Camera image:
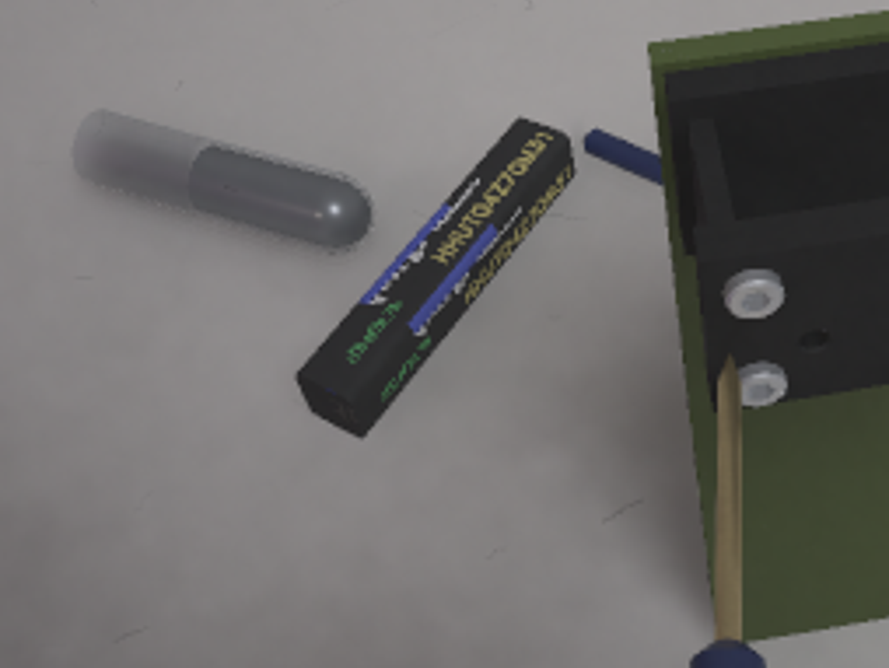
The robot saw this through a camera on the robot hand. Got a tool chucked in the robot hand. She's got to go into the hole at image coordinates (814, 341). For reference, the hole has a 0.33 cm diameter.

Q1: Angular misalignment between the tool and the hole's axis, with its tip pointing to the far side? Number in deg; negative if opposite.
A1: 0

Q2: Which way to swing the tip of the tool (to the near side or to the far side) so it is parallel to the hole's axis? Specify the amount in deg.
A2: 0°

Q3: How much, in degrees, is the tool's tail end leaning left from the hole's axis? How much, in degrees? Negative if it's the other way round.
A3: 9

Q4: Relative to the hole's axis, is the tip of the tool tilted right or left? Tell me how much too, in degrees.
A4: Right, 9°

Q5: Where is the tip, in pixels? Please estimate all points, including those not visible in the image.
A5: (729,355)

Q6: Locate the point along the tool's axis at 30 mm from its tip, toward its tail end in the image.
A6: (728,591)

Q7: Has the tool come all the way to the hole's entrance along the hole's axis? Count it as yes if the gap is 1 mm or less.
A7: Yes

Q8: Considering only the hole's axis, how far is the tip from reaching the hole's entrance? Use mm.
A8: 0.2 mm

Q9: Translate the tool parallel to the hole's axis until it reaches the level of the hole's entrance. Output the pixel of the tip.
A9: (729,353)
